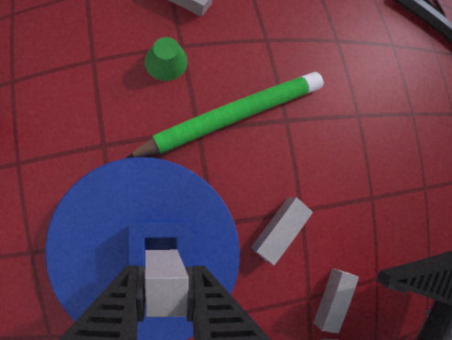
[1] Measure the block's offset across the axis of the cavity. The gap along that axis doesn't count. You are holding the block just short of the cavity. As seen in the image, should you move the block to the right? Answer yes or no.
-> No

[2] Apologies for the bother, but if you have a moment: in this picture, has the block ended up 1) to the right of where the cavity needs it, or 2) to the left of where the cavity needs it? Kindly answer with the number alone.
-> 1

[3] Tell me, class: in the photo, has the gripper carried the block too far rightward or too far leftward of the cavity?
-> It has carried it too far rightward.

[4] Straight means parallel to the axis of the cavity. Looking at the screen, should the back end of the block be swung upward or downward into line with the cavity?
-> upward

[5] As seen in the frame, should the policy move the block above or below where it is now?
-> Above

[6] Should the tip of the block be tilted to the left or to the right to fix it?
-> The tip should be tilted to the right.
